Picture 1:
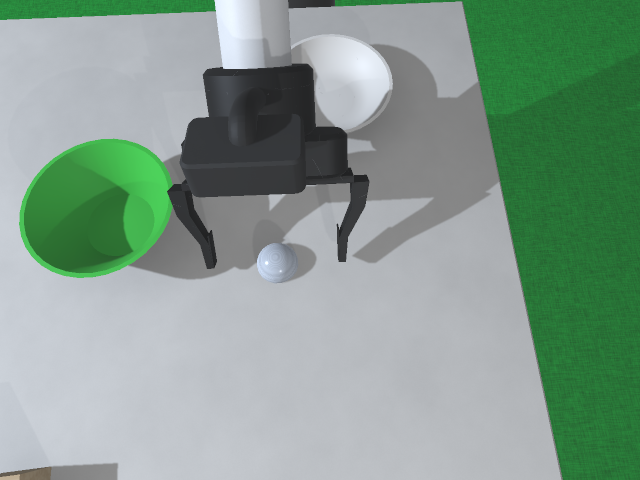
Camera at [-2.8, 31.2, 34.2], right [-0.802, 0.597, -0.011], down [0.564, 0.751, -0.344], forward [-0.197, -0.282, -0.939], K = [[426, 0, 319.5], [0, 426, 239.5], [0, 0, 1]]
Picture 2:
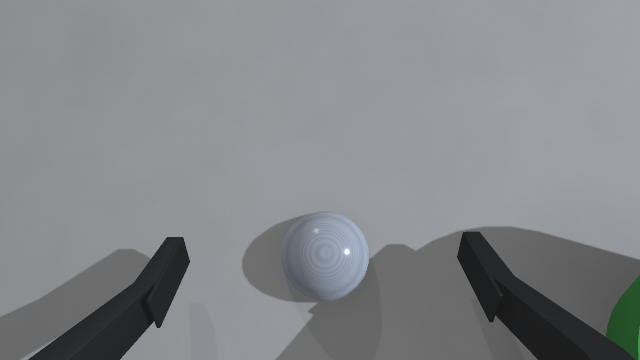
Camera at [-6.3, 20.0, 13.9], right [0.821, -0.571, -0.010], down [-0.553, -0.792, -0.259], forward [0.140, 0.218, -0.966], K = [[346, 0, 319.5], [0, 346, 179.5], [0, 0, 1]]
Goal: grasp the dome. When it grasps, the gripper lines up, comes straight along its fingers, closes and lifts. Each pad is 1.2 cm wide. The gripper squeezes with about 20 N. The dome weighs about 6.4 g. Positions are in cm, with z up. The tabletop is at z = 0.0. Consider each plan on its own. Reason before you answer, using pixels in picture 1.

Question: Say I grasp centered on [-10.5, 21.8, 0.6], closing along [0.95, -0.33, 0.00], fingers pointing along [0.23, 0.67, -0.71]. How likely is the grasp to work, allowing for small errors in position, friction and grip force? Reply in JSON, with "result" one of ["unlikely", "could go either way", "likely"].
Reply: Open fingertips: [273, 258] and [385, 224]
Their height above the table: 0.6 cm
Way in: a finger hits the dome at [269, 246].
Answer: {"result": "unlikely"}

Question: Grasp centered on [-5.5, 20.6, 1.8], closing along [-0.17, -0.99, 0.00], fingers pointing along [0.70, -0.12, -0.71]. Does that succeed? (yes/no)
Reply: Open fingertips: [246, 209] and [299, 315]
Their height above the table: 1.8 cm
Way in: clear.
The fingers overlap it by 0.4 cm from their tips.
They meet a corner or a slope.
That's too steep for friction to hold.
Answer: no
